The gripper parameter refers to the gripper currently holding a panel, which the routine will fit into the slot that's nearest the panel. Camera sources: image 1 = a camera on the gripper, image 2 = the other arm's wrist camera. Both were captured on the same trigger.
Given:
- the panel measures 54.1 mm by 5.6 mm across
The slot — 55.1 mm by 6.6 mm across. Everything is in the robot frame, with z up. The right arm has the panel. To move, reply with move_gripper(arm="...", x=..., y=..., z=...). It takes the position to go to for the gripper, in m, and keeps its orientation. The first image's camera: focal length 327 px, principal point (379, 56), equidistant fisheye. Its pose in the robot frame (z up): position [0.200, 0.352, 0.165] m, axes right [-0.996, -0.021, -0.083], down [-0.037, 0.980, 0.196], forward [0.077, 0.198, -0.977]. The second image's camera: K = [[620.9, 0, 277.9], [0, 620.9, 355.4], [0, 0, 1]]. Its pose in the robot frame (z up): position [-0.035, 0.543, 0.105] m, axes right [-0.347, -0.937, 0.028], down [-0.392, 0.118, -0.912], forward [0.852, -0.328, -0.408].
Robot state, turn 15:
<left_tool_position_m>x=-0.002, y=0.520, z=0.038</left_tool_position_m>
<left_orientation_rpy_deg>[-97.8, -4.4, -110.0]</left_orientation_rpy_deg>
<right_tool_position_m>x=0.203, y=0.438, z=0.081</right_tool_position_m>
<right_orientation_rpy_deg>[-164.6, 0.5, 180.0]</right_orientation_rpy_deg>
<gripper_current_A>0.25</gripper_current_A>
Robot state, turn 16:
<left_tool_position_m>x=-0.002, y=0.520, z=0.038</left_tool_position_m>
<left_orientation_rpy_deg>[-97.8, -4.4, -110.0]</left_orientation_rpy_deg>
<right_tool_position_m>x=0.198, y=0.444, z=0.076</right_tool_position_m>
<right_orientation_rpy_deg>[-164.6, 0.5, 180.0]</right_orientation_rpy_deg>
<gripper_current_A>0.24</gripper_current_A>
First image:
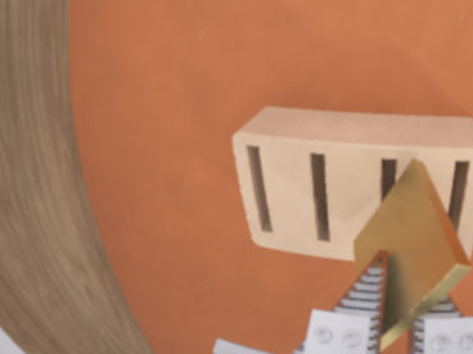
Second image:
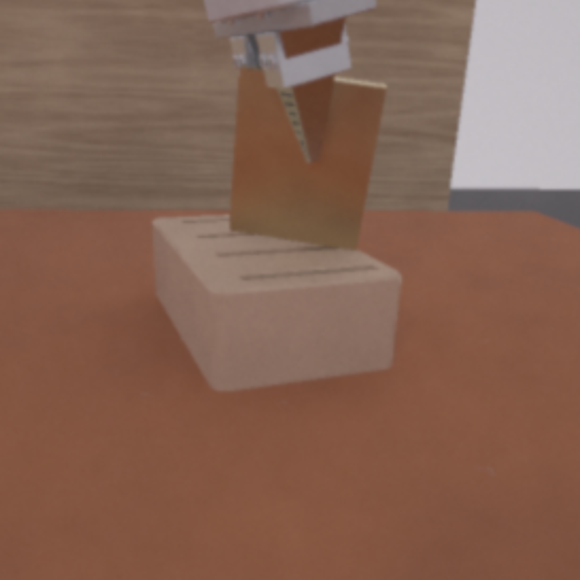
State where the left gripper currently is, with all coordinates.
x=-0.002, y=0.520, z=0.038
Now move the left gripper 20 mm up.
move_gripper(arm="left", x=-0.002, y=0.520, z=0.058)
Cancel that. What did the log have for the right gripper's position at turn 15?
x=0.203, y=0.438, z=0.081
